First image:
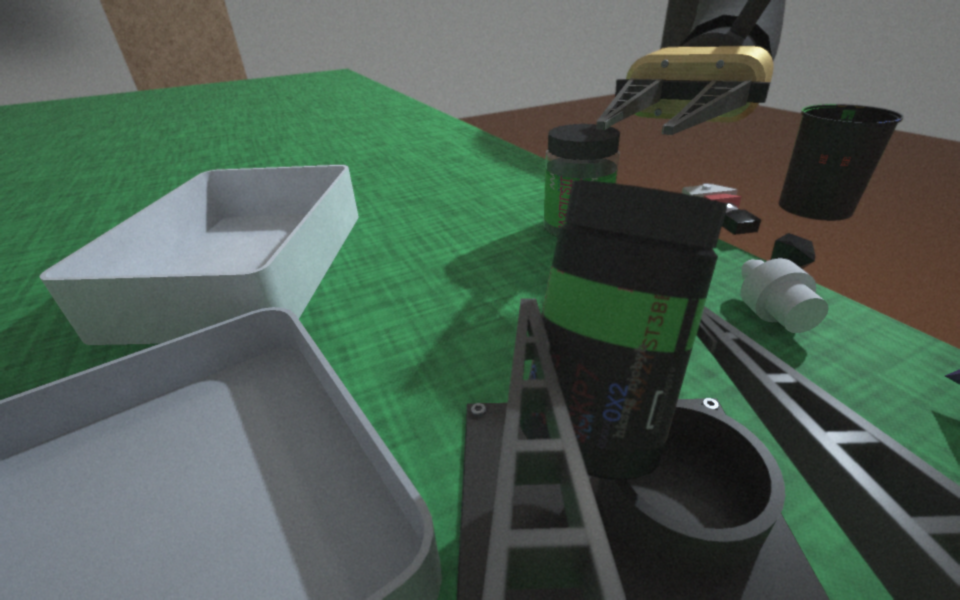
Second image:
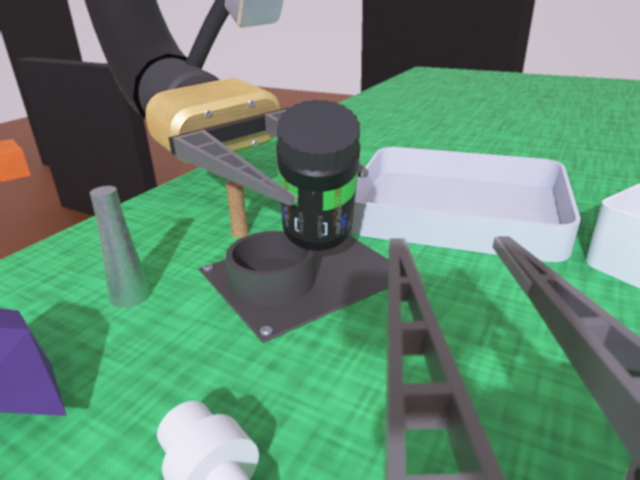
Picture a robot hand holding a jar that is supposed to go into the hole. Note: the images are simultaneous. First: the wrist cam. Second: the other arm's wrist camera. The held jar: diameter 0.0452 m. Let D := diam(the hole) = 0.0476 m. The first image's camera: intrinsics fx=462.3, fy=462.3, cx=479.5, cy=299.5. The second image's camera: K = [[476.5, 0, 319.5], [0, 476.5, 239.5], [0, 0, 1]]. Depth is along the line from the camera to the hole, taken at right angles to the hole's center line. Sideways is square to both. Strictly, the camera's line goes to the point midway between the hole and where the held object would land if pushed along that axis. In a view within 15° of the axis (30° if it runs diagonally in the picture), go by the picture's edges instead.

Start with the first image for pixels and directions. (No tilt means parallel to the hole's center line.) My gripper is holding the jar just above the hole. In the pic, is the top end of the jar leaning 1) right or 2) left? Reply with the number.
1
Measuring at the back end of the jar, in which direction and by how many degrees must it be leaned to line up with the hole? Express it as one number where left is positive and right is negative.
+2°
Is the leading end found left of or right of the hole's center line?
left
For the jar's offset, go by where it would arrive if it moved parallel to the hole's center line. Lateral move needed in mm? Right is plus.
32.0 mm
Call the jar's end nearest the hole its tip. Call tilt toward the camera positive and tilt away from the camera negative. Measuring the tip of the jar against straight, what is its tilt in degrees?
+24°
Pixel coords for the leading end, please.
x=586, y=441
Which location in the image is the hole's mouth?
x=689, y=459
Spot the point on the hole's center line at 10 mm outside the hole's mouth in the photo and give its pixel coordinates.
x=696, y=439
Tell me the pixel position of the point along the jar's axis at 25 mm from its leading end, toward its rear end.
x=603, y=370
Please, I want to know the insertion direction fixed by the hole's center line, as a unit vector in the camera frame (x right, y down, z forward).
[0.05, 0.83, 0.55]
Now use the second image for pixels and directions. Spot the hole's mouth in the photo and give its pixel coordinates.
x=270, y=250
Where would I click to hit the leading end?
x=317, y=224
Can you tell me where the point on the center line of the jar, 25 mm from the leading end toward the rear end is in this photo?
x=317, y=198
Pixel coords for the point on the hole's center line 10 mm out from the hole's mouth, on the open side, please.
x=269, y=236
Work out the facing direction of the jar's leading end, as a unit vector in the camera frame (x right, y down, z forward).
[-0.01, 0.60, 0.80]
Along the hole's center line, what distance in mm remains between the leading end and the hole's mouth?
8.6 mm
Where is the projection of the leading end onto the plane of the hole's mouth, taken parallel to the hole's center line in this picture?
x=317, y=236
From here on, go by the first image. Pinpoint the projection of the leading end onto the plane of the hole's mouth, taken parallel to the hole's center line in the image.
x=584, y=458
